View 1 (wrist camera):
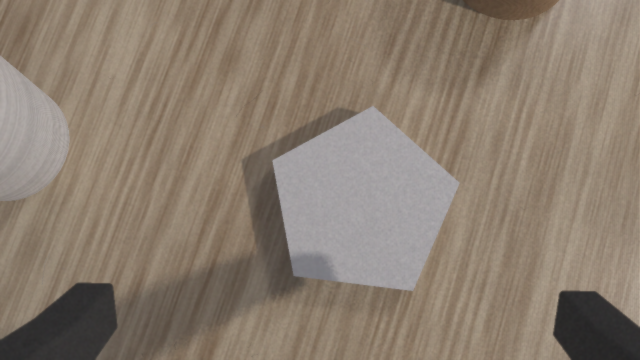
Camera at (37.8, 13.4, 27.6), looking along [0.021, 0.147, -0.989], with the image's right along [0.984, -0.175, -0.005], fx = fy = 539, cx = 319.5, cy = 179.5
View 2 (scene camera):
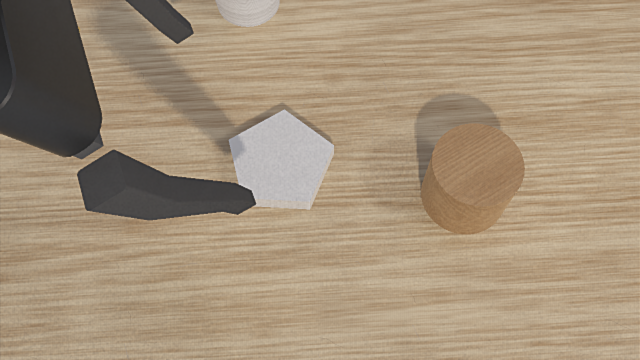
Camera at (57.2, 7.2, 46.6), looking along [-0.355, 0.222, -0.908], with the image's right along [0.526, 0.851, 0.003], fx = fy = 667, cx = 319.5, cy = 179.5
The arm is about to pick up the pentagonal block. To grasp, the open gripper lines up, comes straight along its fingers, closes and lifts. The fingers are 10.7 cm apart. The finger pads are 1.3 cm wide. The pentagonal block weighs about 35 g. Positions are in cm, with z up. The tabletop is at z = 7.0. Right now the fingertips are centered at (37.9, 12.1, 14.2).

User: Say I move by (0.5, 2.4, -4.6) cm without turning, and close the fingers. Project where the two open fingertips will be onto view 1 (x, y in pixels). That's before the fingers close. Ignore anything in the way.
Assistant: (174, 221) and (494, 226)

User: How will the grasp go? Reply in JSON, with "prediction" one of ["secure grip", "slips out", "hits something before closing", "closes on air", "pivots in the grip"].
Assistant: {"prediction": "closes on air"}

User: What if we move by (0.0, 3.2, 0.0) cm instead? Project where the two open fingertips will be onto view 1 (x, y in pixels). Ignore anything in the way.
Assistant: (100, 177) and (524, 183)

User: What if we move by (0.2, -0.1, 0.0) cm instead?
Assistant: (124, 309) and (565, 316)

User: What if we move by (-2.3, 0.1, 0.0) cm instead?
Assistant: (20, 318) and (461, 325)
